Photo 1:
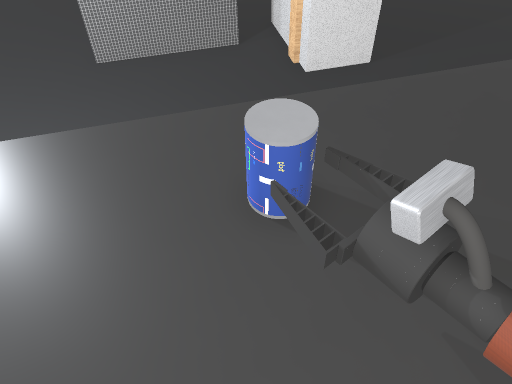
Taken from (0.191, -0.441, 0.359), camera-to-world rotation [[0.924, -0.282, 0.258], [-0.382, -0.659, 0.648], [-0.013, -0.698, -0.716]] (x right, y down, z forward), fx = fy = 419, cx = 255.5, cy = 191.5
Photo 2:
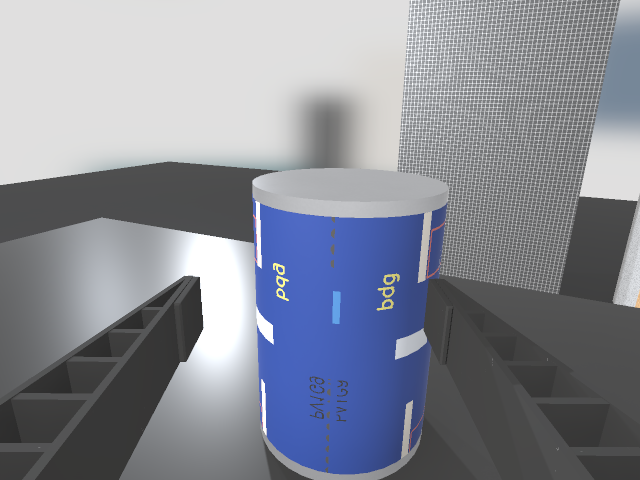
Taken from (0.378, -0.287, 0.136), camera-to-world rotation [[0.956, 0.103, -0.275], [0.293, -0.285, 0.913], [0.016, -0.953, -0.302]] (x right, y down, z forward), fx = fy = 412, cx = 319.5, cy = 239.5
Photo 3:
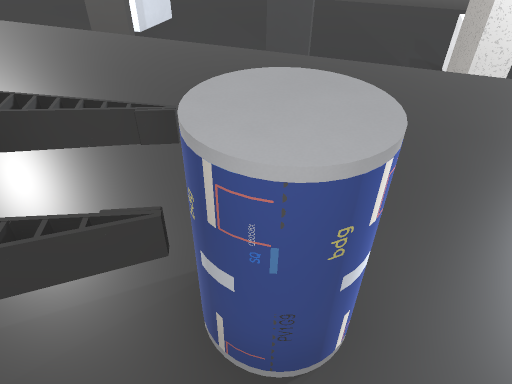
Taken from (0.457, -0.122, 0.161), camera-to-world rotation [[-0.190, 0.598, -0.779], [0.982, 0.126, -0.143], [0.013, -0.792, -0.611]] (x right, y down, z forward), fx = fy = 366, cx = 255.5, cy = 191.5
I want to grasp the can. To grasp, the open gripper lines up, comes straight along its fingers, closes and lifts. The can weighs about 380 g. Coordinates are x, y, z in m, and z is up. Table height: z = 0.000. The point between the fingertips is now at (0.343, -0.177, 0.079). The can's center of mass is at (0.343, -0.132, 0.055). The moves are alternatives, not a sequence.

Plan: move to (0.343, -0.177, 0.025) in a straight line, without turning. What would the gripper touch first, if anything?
The table

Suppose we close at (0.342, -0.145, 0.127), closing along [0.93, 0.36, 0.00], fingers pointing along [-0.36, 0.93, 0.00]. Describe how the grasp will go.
The fingers miss it, and close on air.

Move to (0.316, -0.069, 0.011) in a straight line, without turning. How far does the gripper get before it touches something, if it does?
About 0.018 m

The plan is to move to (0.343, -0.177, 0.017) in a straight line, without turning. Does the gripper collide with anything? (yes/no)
yes
